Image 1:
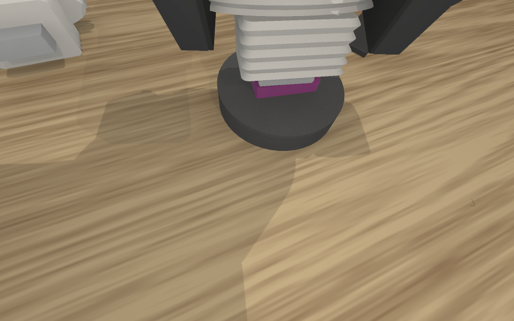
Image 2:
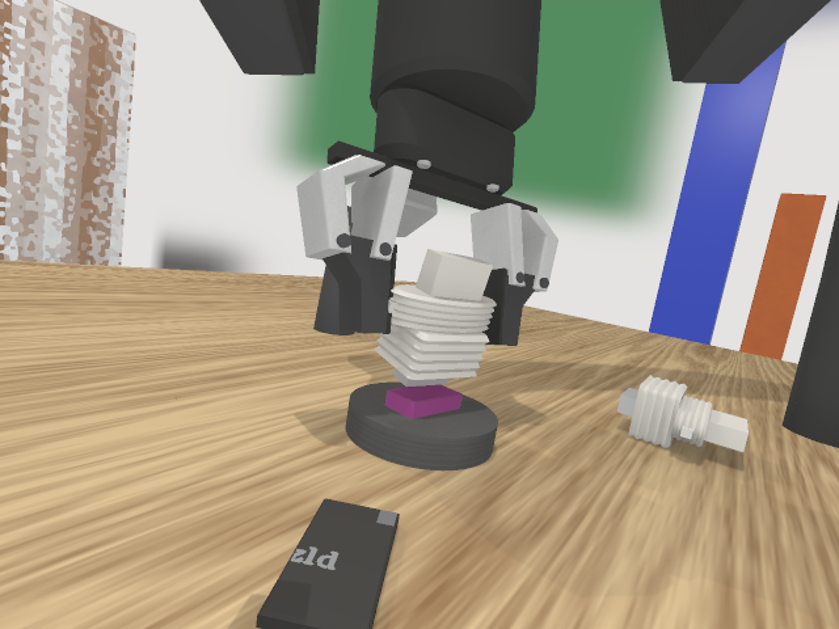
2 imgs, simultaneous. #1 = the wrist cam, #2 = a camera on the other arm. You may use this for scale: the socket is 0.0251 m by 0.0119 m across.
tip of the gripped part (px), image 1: [283, 78]
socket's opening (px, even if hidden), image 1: [285, 71]
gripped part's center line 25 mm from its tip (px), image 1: [293, 6]
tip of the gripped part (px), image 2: [420, 380]
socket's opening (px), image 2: [425, 392]
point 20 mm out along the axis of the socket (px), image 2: [434, 342]
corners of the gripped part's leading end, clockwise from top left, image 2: [394, 376], [433, 374], [445, 384], [406, 386]
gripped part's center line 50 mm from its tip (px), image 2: [459, 261]
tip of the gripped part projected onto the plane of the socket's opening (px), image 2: [419, 386]
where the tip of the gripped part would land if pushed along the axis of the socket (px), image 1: [282, 83]
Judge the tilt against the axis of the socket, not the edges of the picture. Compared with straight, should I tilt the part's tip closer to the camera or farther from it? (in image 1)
Farther from the camera.
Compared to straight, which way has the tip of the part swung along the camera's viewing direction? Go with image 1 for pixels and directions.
Toward the camera
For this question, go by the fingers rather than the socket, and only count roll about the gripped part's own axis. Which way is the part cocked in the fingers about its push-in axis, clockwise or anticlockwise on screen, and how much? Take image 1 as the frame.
anticlockwise, 8°
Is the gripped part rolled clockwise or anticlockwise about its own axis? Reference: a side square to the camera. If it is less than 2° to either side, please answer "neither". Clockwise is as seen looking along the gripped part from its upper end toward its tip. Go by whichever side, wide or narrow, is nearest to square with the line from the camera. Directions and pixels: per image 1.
anticlockwise
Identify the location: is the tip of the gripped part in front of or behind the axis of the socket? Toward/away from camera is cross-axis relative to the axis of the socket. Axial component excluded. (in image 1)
in front
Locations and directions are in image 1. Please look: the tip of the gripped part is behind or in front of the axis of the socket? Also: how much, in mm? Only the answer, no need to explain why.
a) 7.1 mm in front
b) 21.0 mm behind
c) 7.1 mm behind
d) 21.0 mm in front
a
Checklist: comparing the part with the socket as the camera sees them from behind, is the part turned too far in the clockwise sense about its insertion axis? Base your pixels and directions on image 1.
Yes
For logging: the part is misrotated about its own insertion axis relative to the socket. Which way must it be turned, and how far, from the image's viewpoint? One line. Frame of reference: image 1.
counterclockwise 5 degrees
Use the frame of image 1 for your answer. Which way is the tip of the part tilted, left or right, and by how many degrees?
Right, 5 degrees
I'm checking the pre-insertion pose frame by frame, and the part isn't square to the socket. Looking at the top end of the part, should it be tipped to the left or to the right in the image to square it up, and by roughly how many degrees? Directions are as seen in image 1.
To the right, about 5°
